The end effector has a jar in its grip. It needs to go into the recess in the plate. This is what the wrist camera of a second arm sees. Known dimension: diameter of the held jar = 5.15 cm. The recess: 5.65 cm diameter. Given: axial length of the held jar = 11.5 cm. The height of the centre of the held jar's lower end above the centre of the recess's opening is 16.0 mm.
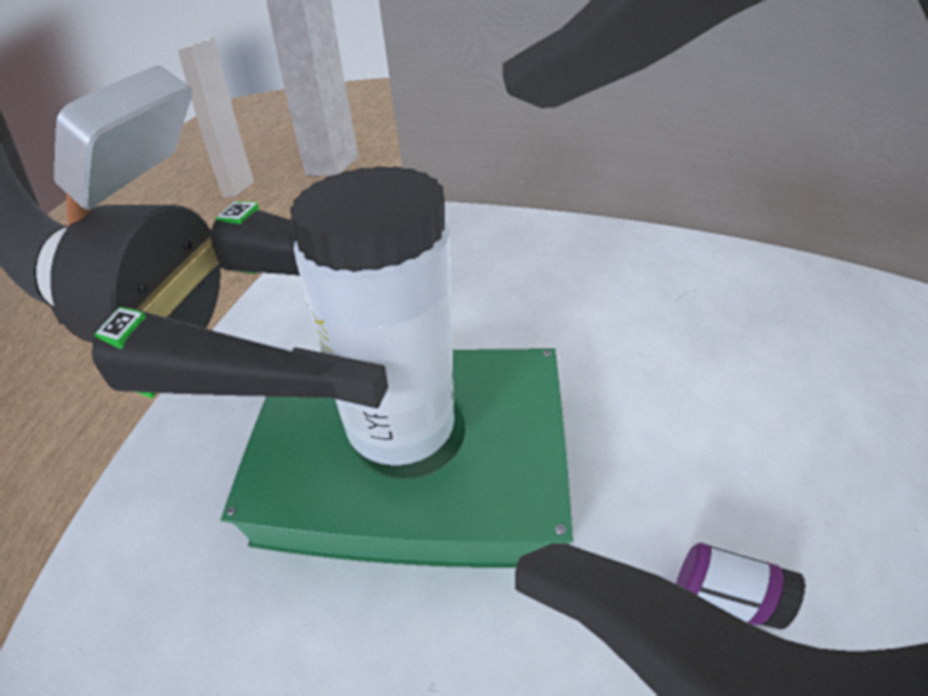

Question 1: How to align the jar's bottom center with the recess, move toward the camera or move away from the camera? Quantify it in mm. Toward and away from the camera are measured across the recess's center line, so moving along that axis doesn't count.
5.5 mm away

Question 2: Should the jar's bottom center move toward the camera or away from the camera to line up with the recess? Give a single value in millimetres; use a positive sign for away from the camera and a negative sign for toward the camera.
5.5

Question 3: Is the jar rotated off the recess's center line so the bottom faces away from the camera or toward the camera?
away

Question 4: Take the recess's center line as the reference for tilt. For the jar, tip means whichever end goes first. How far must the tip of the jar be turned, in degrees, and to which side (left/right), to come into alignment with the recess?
4 degrees, right
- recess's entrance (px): [410, 429]
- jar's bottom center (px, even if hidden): [399, 420]
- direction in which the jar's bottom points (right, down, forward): [0.00, 0.71, 0.70]
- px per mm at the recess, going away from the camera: 1.6
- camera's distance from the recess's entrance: 24.2 cm
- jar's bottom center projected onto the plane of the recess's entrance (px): [405, 439]
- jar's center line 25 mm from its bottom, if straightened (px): [389, 385]
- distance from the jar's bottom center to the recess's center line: 6.7 mm
